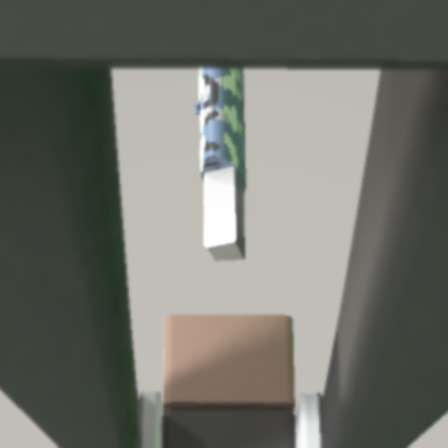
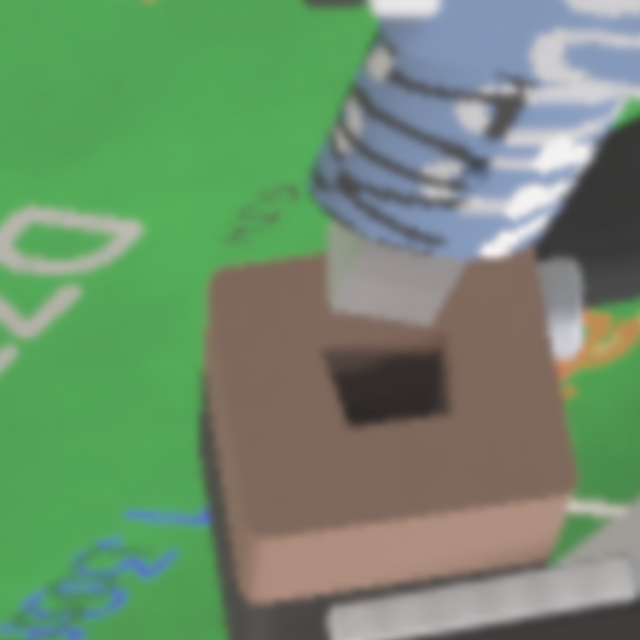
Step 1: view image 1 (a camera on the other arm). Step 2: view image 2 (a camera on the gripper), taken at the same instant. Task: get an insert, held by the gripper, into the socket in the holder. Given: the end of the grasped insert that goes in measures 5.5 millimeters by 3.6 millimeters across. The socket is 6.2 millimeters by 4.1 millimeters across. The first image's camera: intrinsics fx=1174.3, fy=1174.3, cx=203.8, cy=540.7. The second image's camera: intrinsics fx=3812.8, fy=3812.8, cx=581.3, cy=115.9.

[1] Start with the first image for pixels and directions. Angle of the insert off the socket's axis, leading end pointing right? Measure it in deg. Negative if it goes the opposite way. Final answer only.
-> 1

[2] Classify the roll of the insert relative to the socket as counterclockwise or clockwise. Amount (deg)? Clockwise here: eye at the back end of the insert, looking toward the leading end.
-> Clockwise, 15°

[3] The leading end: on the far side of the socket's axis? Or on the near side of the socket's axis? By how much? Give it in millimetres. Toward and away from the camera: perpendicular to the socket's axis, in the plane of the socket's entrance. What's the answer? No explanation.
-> Far side, 1.4 mm

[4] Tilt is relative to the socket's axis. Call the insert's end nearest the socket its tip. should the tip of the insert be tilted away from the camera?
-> no

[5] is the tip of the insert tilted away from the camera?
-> yes

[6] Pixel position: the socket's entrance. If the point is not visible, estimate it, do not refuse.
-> [226, 350]

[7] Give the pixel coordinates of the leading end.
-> [225, 252]

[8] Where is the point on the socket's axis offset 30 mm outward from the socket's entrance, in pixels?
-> [225, 126]

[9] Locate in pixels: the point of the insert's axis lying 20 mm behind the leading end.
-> [222, 95]

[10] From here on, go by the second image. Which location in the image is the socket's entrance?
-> [392, 380]

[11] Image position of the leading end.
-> [382, 281]

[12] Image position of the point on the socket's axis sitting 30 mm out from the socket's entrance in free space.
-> [444, 122]

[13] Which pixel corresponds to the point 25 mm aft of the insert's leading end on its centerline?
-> [517, 37]

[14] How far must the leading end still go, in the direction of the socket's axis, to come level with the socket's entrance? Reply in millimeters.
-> 13.5 mm

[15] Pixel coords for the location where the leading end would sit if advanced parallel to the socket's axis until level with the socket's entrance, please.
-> [363, 386]

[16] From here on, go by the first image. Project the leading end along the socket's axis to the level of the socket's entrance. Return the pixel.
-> [225, 356]
